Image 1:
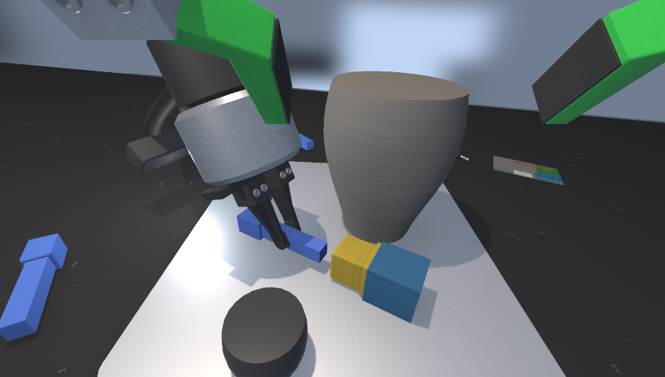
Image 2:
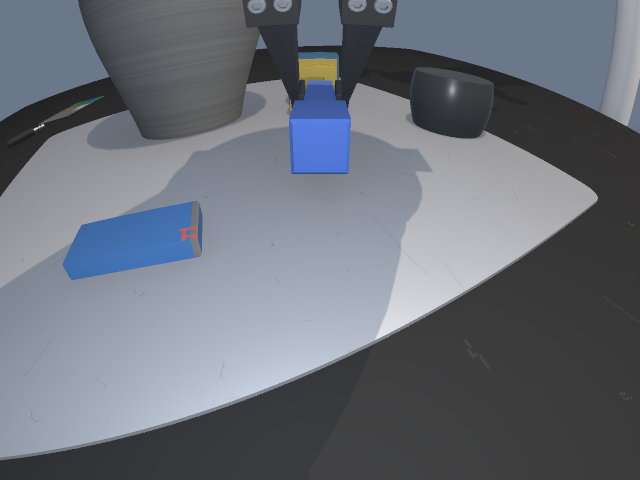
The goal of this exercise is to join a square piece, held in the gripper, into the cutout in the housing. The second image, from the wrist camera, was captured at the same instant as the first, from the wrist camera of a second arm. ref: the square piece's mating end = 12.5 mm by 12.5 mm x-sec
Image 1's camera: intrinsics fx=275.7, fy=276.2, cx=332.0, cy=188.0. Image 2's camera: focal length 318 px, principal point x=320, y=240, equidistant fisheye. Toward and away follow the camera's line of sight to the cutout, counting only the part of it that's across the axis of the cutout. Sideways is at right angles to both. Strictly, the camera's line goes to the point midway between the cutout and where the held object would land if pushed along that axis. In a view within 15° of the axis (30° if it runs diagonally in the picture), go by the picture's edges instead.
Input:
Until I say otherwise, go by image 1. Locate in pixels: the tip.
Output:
x=323, y=252

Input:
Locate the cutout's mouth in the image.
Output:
x=338, y=255

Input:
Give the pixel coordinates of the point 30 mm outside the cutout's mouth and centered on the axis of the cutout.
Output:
x=306, y=241

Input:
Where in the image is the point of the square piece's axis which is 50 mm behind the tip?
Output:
x=273, y=231

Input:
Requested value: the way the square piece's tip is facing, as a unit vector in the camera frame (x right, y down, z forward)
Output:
[0.88, 0.29, -0.38]

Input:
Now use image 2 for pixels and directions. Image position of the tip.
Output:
x=320, y=91

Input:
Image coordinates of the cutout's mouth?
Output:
x=312, y=89

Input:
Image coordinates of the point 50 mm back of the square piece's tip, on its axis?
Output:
x=319, y=116

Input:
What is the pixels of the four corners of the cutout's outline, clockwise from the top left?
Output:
x=300, y=78, x=324, y=78, x=324, y=100, x=301, y=100

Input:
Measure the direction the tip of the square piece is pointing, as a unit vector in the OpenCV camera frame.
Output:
[0.00, -0.62, 0.79]

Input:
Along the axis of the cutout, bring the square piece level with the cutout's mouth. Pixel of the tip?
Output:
x=319, y=87

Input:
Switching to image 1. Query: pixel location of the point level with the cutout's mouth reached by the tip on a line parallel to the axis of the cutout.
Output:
x=336, y=258

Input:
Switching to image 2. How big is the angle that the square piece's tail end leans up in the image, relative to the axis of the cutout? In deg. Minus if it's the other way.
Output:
0

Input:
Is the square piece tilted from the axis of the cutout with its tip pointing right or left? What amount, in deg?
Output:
0°

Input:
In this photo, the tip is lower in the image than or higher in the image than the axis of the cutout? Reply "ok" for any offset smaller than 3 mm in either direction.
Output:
ok
